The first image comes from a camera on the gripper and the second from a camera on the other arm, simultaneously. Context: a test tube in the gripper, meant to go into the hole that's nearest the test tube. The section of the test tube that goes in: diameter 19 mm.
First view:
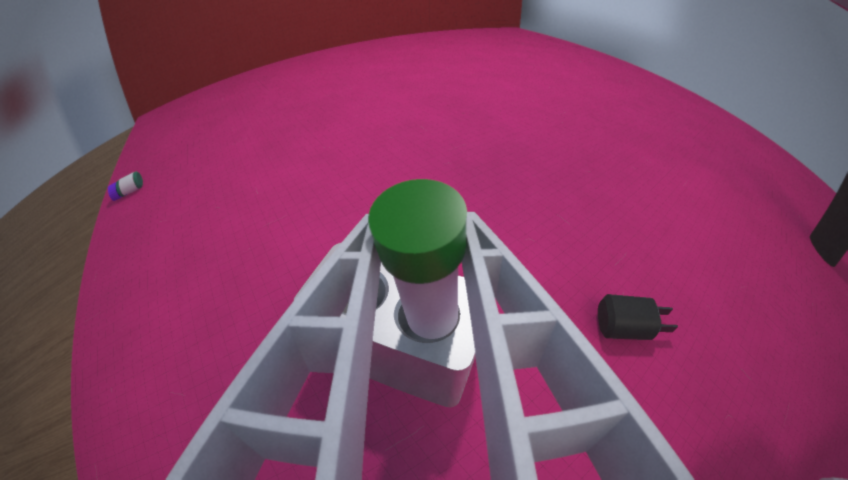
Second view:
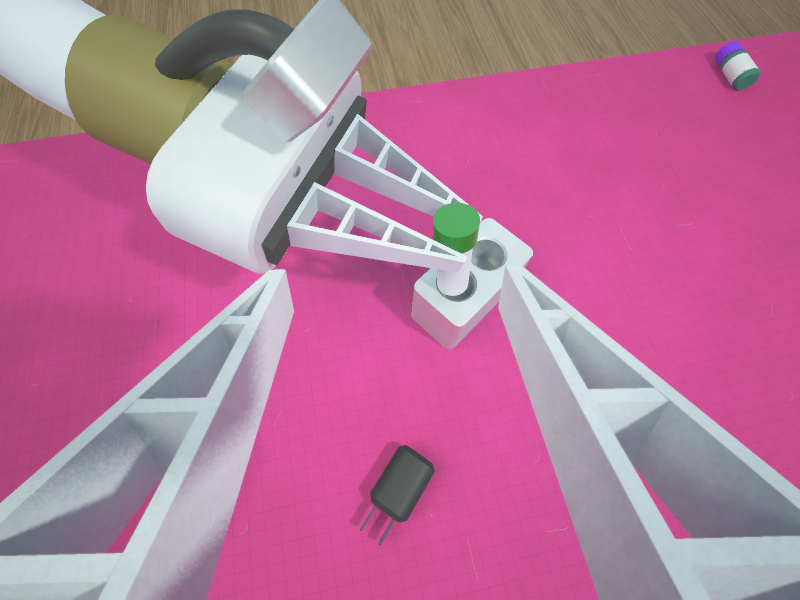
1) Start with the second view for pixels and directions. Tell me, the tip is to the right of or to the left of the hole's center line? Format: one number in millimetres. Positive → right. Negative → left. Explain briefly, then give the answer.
Tip at (452, 283), hole at (456, 283)
Gap along the axis ≈ 1.5 mm
Pushed straight in, it lands at (452, 284)
Its miss has a component of 3.7 px left
Scale that way ≈ 1.63 px/mm
Offset = 3.7 / 1.63 = 2.3 mm
Answer: -2.3
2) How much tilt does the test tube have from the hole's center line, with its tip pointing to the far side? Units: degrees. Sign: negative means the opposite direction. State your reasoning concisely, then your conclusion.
Tip at (452, 283)
50 mm back along its center line: (455, 229)
If it were straight, that would be at (465, 239)
The difference has a component of 7.4 px to the far side
At about 1.68 px/mm, that's 7.4 / 1.68 = 4.4 mm
Its tail end leans asin(4.4 / 50) = 5° that way, so its tip points to the near side
Answer: -5
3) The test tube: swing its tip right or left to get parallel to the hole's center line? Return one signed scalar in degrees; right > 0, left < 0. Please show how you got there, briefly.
Tip at (452, 283)
50 mm back along its center line: (455, 229)
If it were straight, that would be at (465, 239)
The difference has a component of 12.5 px left
At about 2.0 px/mm, that's 12.5 / 2.0 = 6.2 mm
Its tail end leans asin(6.2 / 50) = 7° that way, so its tip points right
Answer: -7
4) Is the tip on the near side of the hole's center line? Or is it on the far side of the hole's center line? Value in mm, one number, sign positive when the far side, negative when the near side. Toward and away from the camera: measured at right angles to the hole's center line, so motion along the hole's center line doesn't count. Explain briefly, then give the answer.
The second view: tip at (452, 283), hole at (456, 283)
The first view: tip at (432, 316), hole at (427, 313)
Let g be the gap along the axis, d the offset away from the second view's camera, and s the offset to the right in the second view
s ≈ -2.3 mm
In the second view it looks -0.9 mm out along the axis: 0.46 g + 0.89 d + 0.01 s = -0.9
In the first view it looks -1.0 mm out along the axis: 0.53 g - 0.08 d + 0.84 s = -1.0
Solving: g = 1.5 mm, d = -1.8 mm
Answer: -1.8
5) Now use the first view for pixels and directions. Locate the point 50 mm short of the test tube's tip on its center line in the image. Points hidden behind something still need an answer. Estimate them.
(419, 231)
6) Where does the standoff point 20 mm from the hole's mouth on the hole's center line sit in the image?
(427, 281)
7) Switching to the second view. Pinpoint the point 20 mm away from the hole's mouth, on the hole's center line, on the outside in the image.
(461, 267)
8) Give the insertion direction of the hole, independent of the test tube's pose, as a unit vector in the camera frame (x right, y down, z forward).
[-0.01, 0.40, 0.92]
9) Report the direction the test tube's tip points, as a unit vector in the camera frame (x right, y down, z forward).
[0.08, 0.51, 0.86]
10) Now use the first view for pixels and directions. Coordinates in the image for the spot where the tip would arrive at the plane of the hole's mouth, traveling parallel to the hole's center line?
(432, 318)
